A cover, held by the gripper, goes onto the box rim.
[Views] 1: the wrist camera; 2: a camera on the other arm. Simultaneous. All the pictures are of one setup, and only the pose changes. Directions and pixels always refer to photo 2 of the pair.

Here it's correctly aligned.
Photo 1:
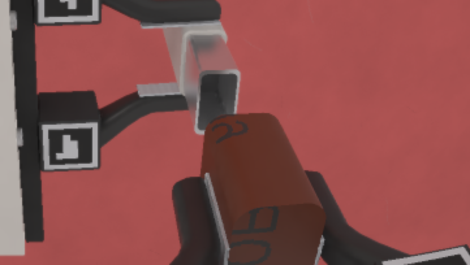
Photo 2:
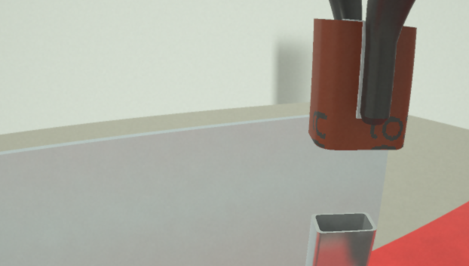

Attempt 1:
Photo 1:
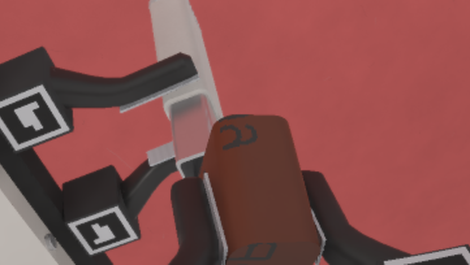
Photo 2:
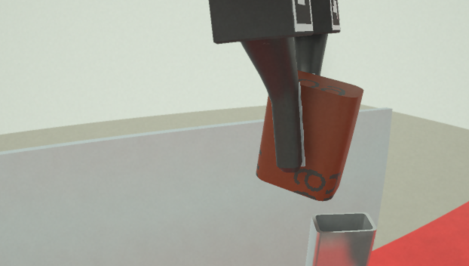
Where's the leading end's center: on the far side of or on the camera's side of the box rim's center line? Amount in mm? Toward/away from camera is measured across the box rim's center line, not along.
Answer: Far side, 7 mm
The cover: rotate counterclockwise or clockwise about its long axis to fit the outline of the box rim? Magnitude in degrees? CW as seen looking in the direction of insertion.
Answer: Counterclockwise, 28°
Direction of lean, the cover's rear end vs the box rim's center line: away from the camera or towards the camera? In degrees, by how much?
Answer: Towards, 2°
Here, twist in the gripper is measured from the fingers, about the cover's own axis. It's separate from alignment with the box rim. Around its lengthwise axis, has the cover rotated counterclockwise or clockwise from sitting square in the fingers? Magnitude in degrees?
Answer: Clockwise, 4°
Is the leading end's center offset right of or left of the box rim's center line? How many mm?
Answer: Left, 15 mm
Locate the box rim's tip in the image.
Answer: [344, 222]
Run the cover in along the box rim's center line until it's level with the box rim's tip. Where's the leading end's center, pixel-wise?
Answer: [296, 205]
